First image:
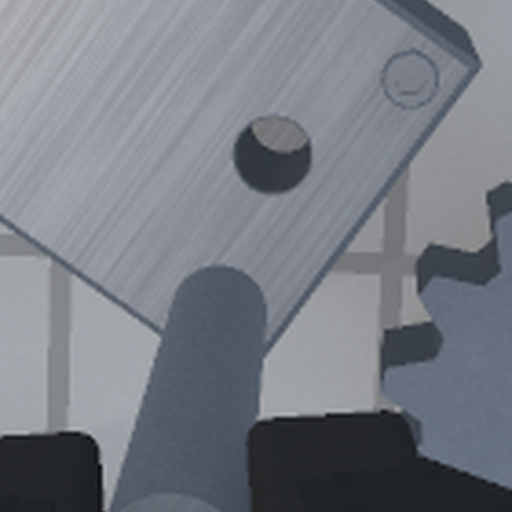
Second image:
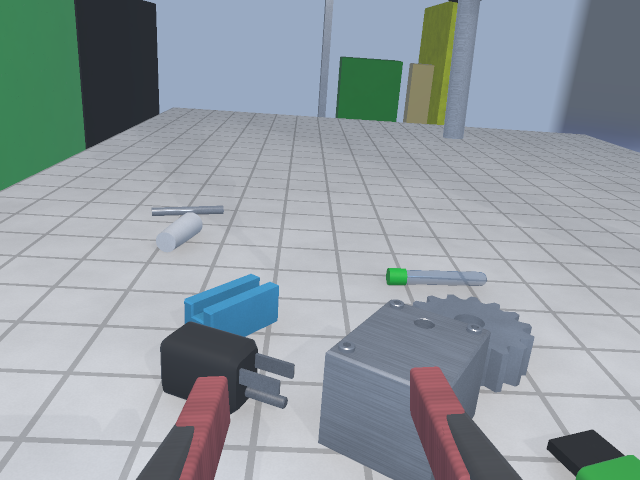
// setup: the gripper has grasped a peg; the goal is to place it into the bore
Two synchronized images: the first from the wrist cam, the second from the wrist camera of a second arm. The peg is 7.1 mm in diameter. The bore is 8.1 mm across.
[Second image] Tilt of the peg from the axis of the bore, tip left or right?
right
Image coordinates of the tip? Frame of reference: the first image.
[219, 312]
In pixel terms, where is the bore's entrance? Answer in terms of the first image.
[273, 155]
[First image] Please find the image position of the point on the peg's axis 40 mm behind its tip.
[190, 458]
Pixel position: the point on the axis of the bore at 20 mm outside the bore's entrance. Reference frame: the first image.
[263, 187]
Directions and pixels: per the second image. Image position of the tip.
[452, 137]
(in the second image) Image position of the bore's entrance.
[424, 323]
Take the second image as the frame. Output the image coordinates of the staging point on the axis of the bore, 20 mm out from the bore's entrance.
[431, 277]
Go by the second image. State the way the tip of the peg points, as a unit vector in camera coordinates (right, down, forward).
[-0.04, 0.95, 0.31]
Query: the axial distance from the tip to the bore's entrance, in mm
74.5 mm
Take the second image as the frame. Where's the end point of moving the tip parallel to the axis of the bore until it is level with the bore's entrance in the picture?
[424, 324]
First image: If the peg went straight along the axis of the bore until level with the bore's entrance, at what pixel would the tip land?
[267, 156]
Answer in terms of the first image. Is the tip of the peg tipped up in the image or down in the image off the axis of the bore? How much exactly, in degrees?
down, 1°
